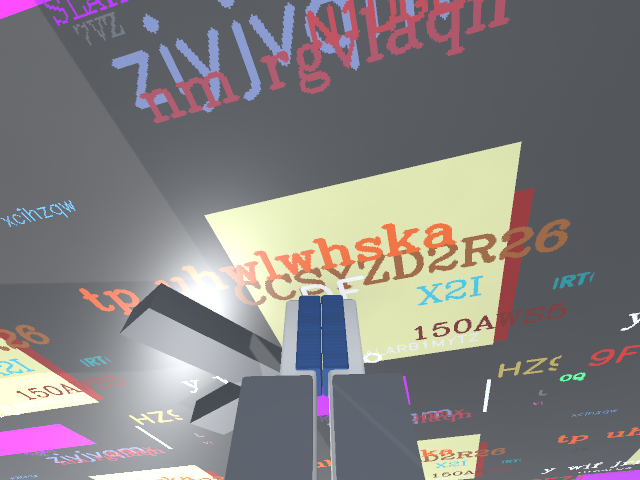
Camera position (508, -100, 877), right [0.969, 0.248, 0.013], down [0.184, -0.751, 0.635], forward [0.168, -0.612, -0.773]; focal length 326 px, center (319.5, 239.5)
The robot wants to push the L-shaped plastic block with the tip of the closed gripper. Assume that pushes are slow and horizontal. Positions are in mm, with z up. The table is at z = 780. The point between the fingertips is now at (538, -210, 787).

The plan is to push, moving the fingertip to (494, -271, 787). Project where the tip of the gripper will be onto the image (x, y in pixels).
(210, 370)

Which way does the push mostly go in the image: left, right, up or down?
left

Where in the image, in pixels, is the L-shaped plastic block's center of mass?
(234, 374)

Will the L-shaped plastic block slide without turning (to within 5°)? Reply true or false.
false

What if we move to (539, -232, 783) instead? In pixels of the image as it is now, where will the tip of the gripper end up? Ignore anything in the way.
(312, 332)
